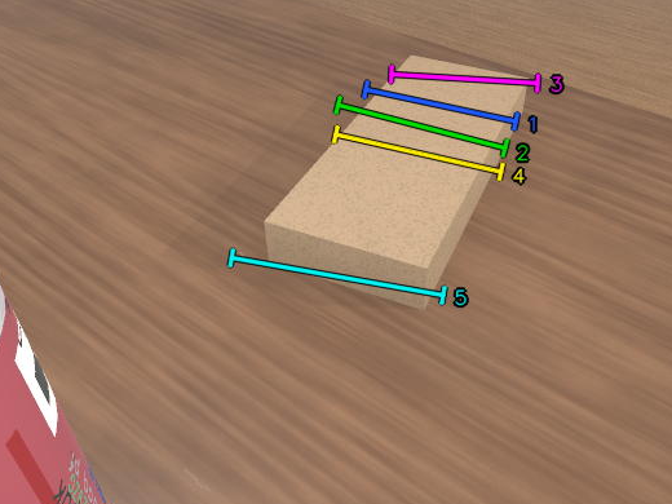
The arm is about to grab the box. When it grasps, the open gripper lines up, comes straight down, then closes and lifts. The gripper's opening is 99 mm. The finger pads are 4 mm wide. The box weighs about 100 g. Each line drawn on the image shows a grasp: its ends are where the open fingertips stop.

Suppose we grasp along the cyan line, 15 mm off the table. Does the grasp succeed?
No.
